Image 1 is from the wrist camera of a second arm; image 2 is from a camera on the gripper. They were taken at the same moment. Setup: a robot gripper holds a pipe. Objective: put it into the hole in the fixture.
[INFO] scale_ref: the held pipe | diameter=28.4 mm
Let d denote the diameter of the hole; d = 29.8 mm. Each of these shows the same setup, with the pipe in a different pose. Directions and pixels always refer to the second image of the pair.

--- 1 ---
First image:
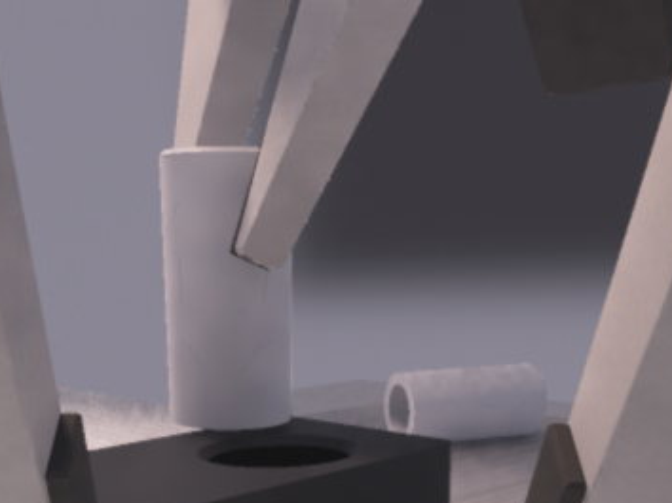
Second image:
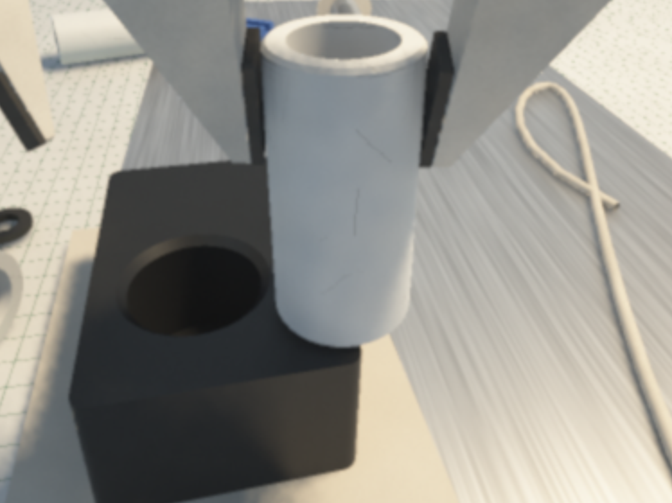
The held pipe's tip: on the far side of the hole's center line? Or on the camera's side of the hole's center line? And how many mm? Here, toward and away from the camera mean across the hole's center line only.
Camera's side, 10 mm
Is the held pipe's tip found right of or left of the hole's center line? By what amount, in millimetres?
Right, 32 mm
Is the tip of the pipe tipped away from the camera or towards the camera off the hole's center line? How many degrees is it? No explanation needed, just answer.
Away, 1°
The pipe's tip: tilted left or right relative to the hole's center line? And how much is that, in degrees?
Right, 2°
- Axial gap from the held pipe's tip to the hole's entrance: 2 mm

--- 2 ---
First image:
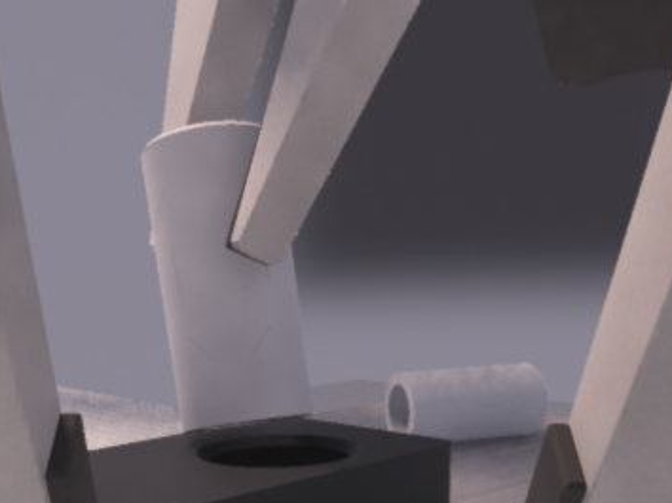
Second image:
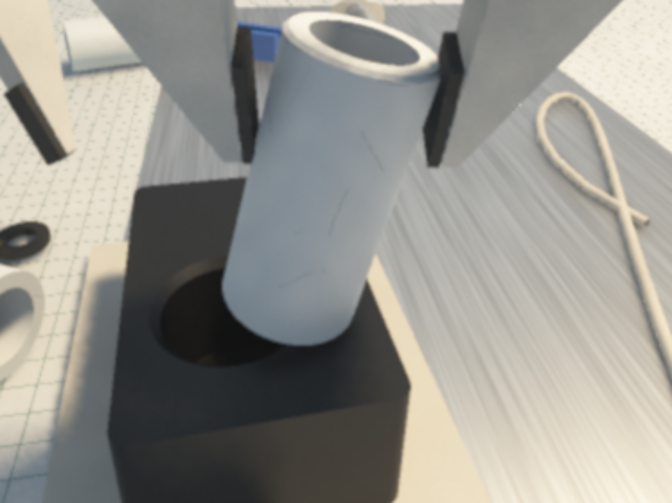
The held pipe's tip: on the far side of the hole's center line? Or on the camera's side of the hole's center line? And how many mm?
Camera's side, 2 mm
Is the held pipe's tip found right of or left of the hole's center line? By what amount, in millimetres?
Right, 13 mm
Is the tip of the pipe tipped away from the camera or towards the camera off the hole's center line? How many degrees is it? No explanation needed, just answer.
Away, 2°
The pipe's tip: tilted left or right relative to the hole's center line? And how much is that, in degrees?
Left, 13°
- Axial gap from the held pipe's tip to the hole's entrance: 4 mm

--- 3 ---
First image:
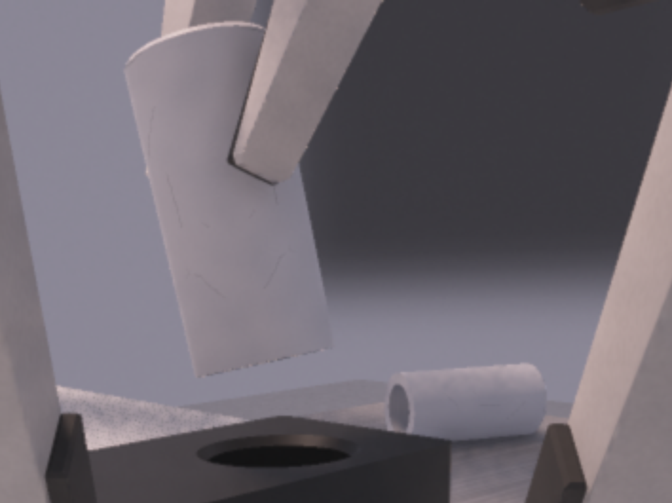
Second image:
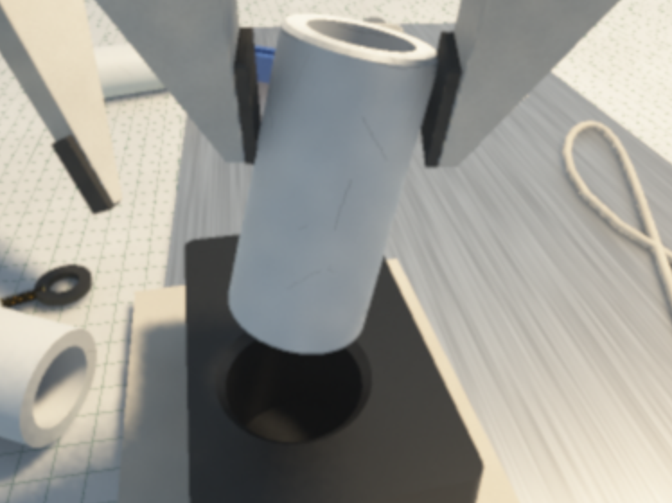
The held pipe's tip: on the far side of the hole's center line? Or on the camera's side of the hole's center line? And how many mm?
Far side, 2 mm
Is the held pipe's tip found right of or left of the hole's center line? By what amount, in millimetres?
Right, 1 mm
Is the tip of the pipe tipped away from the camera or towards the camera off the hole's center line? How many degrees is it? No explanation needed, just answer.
Towards, 6°
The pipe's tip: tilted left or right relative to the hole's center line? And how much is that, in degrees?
Left, 11°
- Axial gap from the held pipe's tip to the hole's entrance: 18 mm

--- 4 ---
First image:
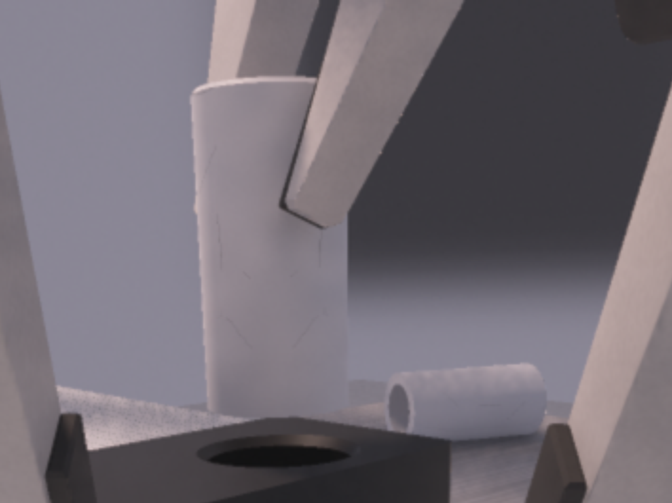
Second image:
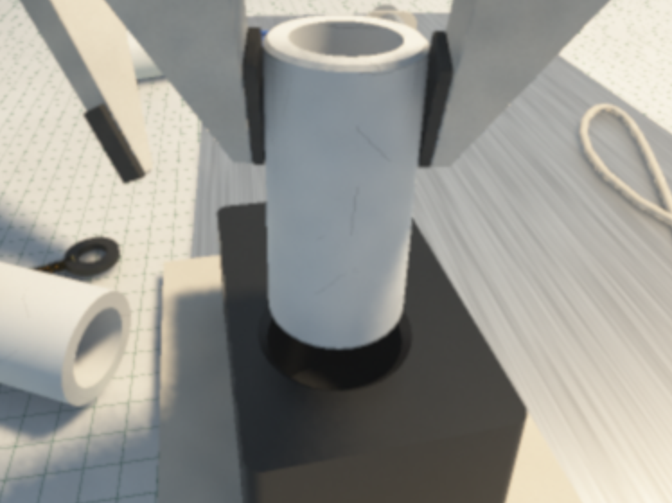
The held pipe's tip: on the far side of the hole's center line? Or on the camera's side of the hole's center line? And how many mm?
0 mm
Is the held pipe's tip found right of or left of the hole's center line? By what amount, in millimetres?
0 mm
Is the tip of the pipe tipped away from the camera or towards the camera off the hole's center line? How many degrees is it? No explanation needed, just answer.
0°
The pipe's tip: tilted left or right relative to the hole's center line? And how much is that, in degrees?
0°
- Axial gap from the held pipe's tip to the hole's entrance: 9 mm
